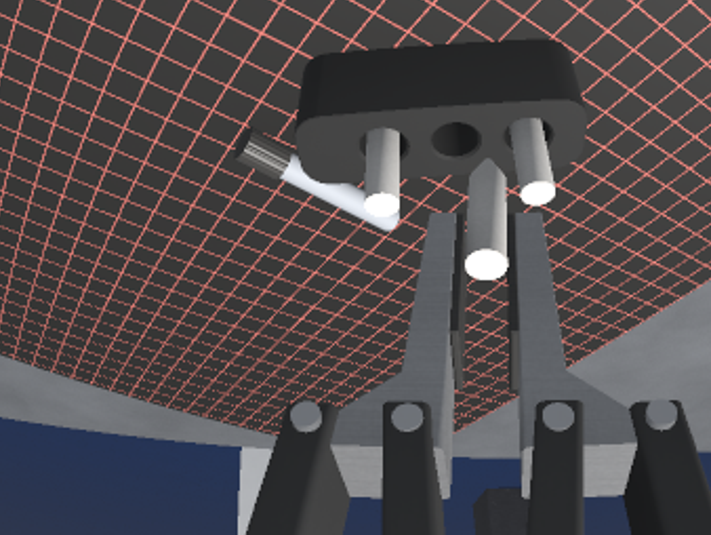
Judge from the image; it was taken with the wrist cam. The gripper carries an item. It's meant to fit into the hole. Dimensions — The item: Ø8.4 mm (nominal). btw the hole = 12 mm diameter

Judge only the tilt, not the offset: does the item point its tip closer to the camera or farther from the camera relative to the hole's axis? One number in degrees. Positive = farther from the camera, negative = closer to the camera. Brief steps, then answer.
Tip at (487, 162)
30 mm back along its center line: (486, 248)
If it were straight, that would be at (501, 266)
The difference has a component of 16.6 px closer to the camera
At about 2.89 px/mm, that's 16.6 / 2.89 = 5.7 mm
Its rear end leans asin(5.7 / 30) = 11° that way, so its tip points farther from the camera
Final answer: +11
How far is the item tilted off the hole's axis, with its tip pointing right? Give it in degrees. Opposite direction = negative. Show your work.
Tip at (487, 162)
30 mm back along its center line: (486, 248)
If it were straight, that would be at (501, 266)
The difference has a component of 12.8 px left
At about 4.91 px/mm, that's 12.8 / 4.91 = 2.6 mm
Its rear end leans asin(2.6 / 30) = 5° that way, so its tip points right
Final answer: +5
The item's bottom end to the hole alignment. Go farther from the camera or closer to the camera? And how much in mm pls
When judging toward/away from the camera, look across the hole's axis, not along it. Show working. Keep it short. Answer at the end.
Tip at (487, 162), hole at (455, 141)
Gap along the axis ≈ 13.4 mm
Pushed straight in, it lands at (482, 123)
Its miss has a component of 15.8 px closer to the camera
Scale that way ≈ 2.9 px/mm
Offset = 15.8 / 2.9 = 5.4 mm
Final answer: Farther, 5.4 mm
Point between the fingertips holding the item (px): (486, 243)
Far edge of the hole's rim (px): (457, 158)
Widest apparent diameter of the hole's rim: 47 px
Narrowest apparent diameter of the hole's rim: 34 px
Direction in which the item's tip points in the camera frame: [-0.02, -0.65, 0.76]
